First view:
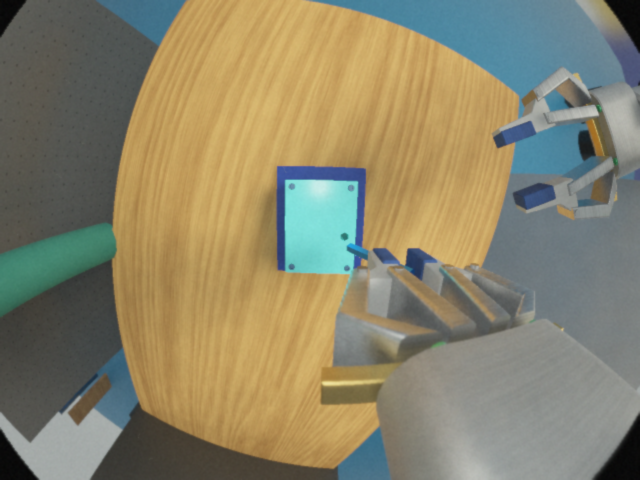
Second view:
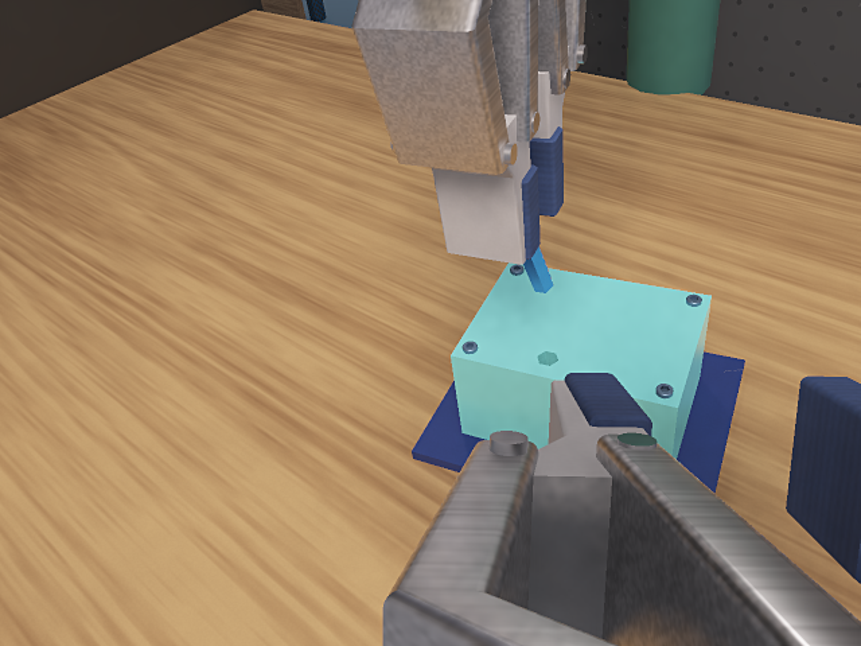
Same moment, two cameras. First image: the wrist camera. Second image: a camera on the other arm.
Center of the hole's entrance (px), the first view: [344, 236]
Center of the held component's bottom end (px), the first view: [349, 247]
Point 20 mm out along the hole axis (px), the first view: [347, 242]
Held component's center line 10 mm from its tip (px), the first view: [358, 251]
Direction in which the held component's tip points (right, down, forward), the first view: [-0.43, -0.20, 0.88]
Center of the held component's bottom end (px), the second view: [543, 284]
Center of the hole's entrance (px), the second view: [547, 358]
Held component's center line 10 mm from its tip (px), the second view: [537, 270]
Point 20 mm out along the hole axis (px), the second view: [546, 315]
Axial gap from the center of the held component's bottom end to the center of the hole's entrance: 33.6 mm
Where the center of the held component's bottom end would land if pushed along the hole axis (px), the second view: [545, 358]
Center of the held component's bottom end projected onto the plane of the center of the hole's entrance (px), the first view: [344, 237]
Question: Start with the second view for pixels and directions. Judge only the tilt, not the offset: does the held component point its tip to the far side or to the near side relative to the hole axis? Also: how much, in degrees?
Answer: 25 degrees to the far side
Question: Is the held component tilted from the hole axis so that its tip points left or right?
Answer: Right
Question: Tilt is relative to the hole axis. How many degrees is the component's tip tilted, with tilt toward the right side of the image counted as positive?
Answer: 9°
